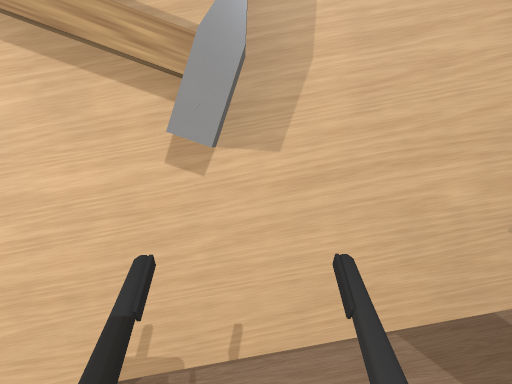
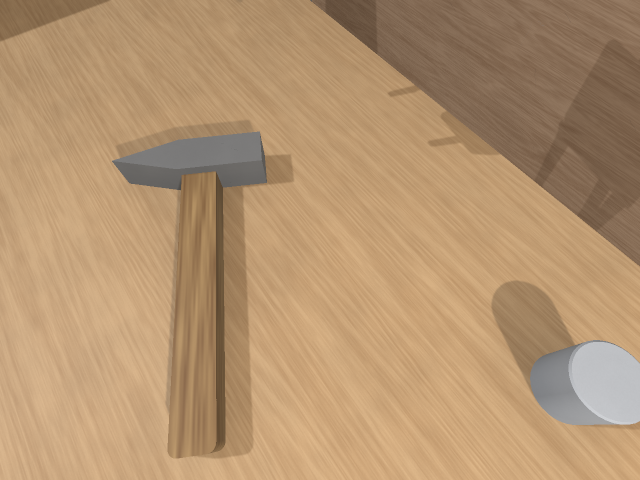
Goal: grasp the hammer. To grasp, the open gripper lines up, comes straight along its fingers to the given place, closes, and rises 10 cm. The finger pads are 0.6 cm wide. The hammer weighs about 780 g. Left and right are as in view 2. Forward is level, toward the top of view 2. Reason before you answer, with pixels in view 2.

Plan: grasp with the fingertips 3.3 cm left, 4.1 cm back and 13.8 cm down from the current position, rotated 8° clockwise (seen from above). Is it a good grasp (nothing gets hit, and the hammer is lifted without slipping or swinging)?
Open fingertips: (247, 136) and (262, 187)
Their height above the table: -0.1 cm
Way in: a finger hits the table at (266, 186).
Answer: No.
